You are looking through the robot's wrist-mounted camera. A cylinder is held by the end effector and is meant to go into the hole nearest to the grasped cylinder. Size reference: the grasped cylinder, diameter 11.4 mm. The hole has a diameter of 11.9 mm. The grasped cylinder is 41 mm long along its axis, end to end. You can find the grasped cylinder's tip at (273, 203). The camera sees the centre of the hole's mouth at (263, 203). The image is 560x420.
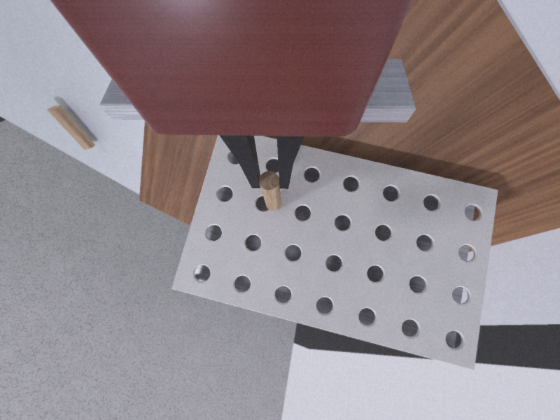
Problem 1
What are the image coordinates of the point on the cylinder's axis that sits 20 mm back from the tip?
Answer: (271, 194)
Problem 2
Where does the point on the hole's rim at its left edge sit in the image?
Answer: (255, 203)
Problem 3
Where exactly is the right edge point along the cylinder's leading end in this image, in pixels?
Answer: (281, 203)
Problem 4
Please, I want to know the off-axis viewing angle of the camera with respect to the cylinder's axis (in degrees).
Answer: 19°
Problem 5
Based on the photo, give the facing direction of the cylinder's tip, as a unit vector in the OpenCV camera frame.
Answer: [0.02, 0.26, 0.97]
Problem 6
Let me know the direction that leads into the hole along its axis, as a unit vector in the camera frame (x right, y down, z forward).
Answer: [0.02, 0.12, 0.99]
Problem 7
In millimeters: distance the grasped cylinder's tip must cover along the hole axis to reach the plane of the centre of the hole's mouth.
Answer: Hard to tell from nearly end-on: roughly 0 to 12 mm. A look from the side would help.
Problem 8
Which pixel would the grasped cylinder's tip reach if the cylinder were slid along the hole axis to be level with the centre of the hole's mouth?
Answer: (273, 203)
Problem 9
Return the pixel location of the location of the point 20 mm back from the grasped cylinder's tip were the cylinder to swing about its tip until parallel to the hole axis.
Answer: (271, 198)
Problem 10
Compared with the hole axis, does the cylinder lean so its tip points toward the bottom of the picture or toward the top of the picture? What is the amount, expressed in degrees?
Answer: down, 8°
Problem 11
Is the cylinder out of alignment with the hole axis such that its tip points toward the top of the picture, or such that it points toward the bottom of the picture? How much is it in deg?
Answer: down, 8°
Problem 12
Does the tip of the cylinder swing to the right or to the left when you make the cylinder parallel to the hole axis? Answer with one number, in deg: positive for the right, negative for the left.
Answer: 0
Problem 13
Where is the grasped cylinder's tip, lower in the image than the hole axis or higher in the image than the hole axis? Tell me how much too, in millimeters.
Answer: lower, 0.5 mm
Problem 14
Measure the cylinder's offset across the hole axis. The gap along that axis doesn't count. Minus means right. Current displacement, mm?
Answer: -7.7 mm
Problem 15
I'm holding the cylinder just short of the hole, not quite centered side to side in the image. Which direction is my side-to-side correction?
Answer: Leftward.
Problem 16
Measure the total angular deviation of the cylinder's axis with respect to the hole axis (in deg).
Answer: 8°
